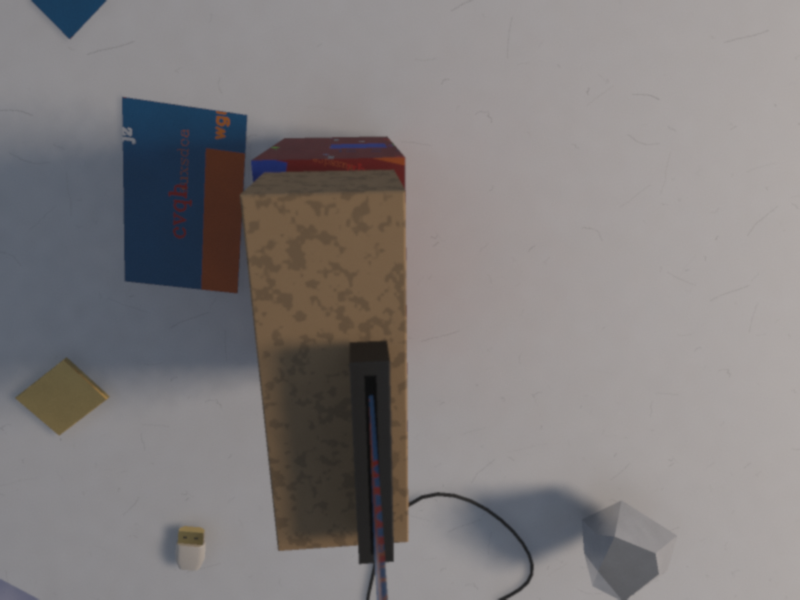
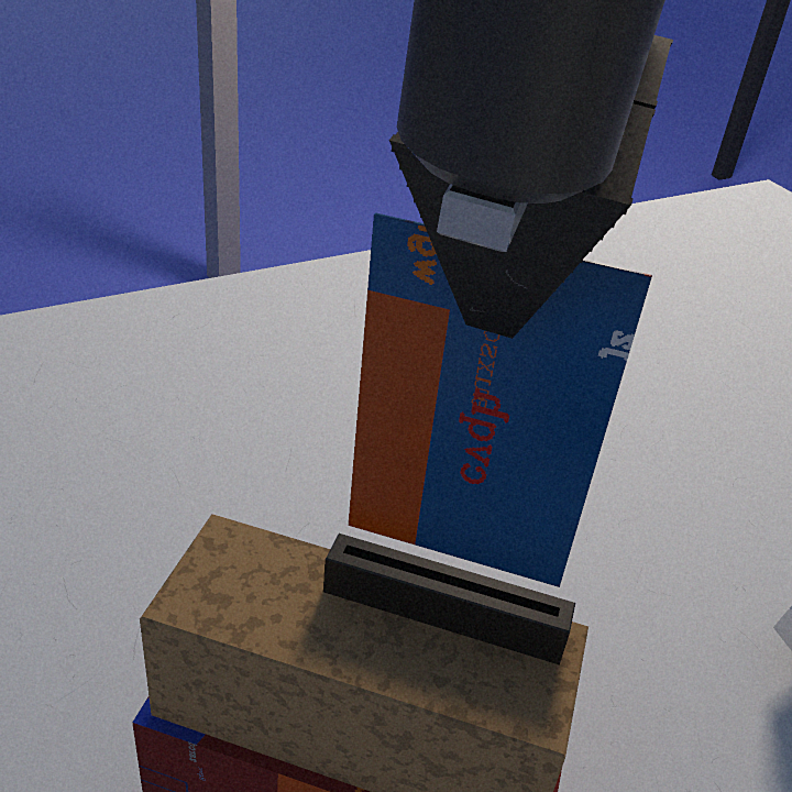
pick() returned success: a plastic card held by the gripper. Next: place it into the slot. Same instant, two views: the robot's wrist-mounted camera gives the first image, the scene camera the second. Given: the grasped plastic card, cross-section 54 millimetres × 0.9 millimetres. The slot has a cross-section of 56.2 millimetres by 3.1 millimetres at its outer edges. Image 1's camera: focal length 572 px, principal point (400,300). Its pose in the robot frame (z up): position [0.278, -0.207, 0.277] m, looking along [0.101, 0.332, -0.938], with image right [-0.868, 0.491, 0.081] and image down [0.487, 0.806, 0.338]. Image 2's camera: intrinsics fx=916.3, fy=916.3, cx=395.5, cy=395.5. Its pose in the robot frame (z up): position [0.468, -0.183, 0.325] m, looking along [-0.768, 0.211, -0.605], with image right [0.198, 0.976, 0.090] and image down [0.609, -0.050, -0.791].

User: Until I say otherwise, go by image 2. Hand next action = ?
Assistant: It's lined up and straight, so slide it straight in.
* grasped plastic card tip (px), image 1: (374,491)
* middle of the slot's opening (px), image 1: (373,470)
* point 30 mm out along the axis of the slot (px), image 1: (378,556)
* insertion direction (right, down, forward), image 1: [-0.08, -0.34, 0.94]
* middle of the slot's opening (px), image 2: (449,579)
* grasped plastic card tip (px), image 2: (451,555)
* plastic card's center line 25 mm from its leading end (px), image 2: (465,480)
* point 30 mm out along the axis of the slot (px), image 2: (465,493)
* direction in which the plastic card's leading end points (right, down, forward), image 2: [-0.09, 0.79, 0.60]
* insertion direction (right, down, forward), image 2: [-0.09, 0.79, 0.60]
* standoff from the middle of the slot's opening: 9 mm
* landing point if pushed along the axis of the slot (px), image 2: (447,579)
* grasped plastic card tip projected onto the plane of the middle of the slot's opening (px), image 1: (372,468)
